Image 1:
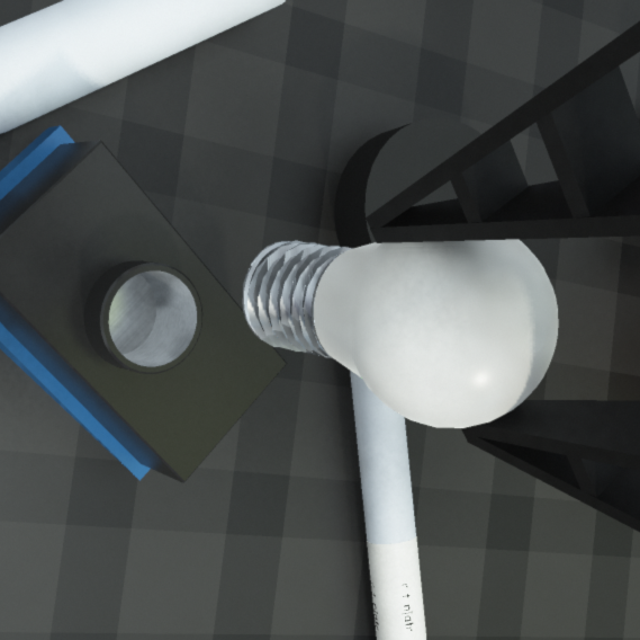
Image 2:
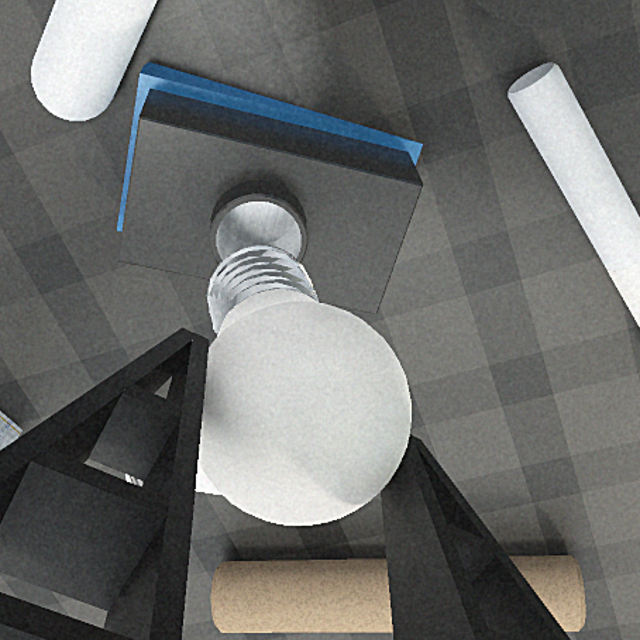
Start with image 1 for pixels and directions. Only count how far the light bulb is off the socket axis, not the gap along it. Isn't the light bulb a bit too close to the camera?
No
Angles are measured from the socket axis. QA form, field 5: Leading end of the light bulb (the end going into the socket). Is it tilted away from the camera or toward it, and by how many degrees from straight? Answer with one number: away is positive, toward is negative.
-8.7°
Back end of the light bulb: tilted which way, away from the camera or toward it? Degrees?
Away from the camera, 8.7°
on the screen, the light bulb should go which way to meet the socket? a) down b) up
a
